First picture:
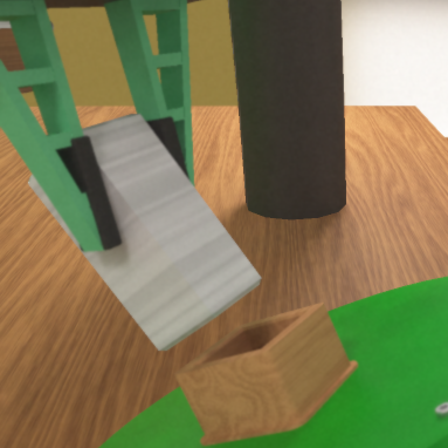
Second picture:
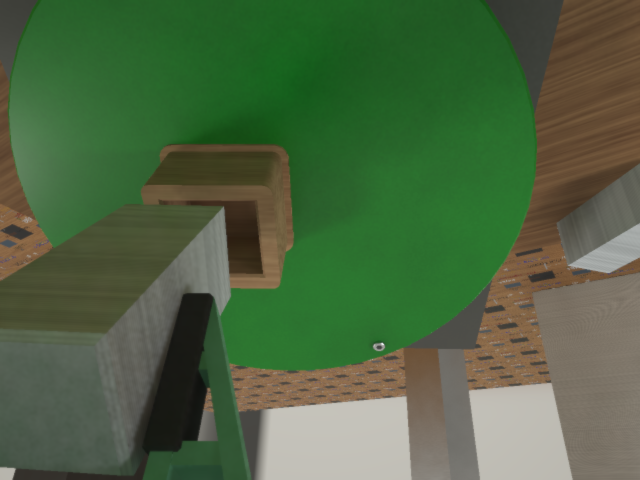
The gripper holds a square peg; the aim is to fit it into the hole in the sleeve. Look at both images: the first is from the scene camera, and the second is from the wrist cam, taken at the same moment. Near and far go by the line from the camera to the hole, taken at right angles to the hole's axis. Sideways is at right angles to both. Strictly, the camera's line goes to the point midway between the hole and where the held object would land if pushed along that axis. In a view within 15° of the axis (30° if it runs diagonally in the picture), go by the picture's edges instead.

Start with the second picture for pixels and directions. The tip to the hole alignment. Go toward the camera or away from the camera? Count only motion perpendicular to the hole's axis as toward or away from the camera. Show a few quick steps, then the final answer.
The second picture: tip at (181, 249), hole at (214, 240)
The first picture: tip at (213, 317), hole at (251, 337)
Let g be the gap along the axis, d the offset away from the second picture's camera, and s the offset to the right in the second picture
s ≈ -6.9 mm
In the second picture it looks 5.2 mm out along the axis: 0.62 g + 0.79 d + 0.03 s = 5.2
In the first picture it looks 9.8 mm out along the axis: 0.98 g - 0.2 d + 0.07 s = 9.8
Solving: g = 10.2 mm, d = -1.2 mm
=> Away
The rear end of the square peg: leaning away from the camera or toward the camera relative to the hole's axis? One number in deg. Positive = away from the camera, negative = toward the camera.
-11
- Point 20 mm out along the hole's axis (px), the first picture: (221, 275)
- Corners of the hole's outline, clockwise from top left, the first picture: (194, 364), (242, 328), (305, 311), (260, 348)
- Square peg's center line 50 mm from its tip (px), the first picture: (102, 170)
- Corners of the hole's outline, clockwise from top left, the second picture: (161, 201), (254, 202), (262, 275), (179, 274)
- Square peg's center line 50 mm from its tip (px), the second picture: (67, 371)
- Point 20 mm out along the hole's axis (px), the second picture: (195, 287)
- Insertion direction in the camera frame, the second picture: [0.04, -0.57, 0.82]
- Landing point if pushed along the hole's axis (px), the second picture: (192, 227)
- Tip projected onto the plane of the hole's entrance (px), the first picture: (229, 348)
